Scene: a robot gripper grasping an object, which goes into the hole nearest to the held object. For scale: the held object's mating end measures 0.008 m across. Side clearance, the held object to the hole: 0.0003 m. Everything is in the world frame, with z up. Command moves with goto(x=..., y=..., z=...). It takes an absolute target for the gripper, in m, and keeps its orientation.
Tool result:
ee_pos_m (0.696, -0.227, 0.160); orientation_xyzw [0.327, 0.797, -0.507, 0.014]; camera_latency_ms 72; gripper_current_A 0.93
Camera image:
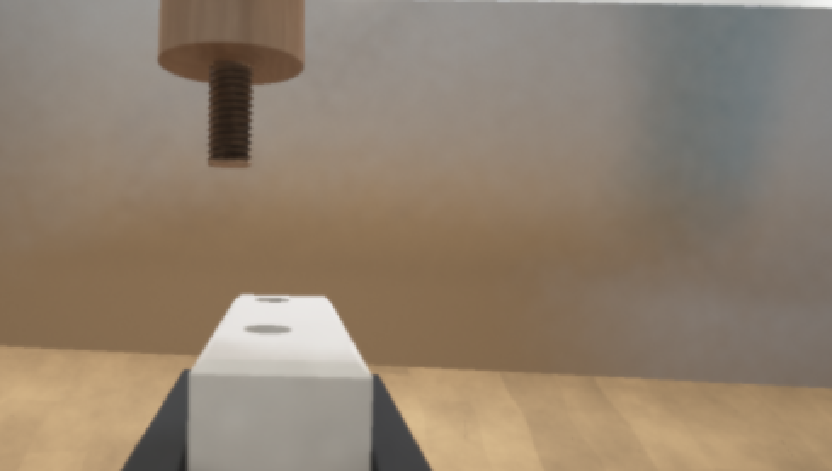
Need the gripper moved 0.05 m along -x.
goto(x=0.646, y=-0.227, z=0.160)
